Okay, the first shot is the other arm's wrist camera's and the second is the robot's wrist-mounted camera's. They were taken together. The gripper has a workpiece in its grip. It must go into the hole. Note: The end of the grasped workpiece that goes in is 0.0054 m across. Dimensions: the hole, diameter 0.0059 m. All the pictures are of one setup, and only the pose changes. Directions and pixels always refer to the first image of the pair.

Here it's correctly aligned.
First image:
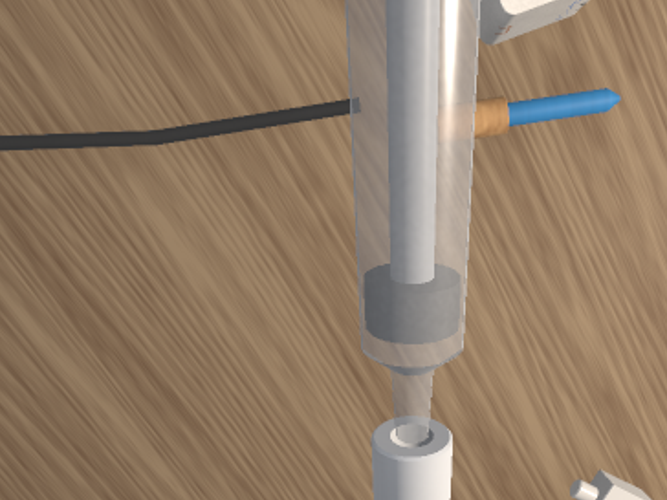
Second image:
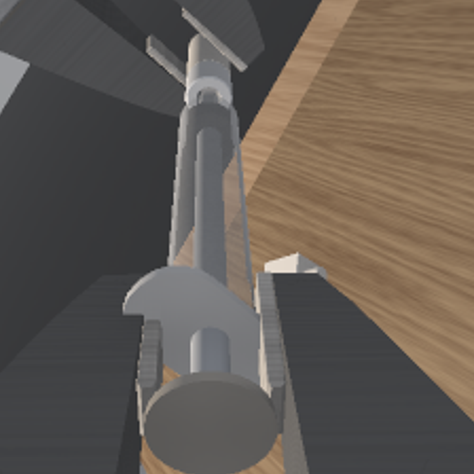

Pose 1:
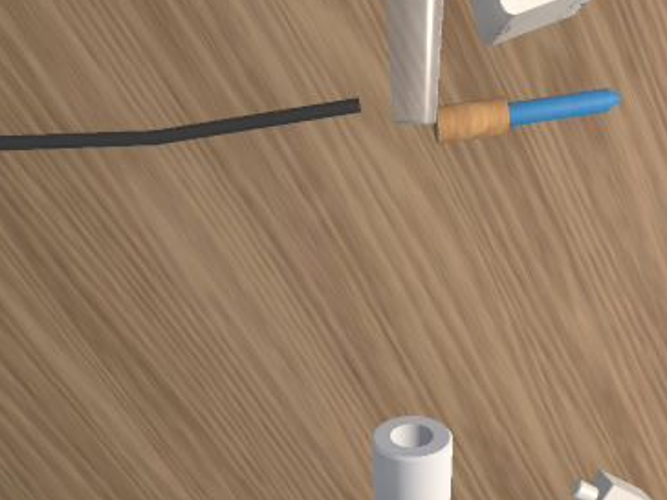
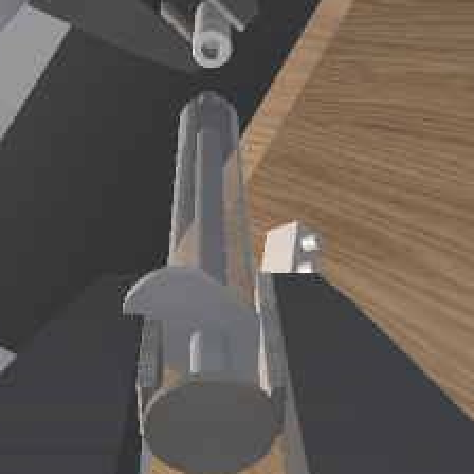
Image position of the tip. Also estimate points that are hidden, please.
(414, 121)

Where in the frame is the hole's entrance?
(412, 435)
